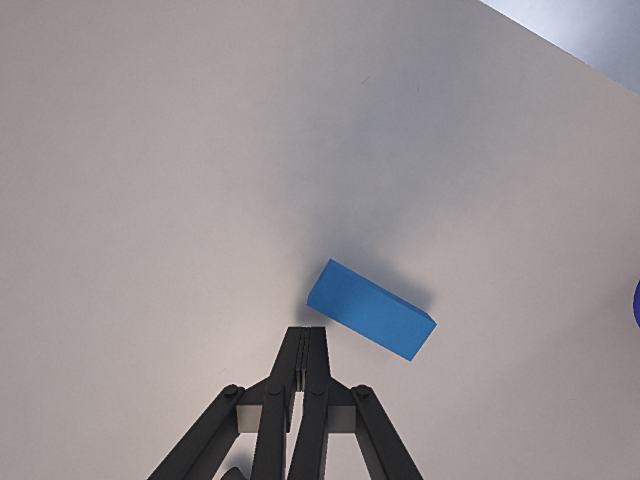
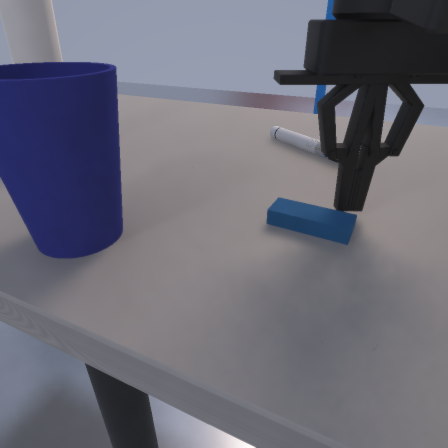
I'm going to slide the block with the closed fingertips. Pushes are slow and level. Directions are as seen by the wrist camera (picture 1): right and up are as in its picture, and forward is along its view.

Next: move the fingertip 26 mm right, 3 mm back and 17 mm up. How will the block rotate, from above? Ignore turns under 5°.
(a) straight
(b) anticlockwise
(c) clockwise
c
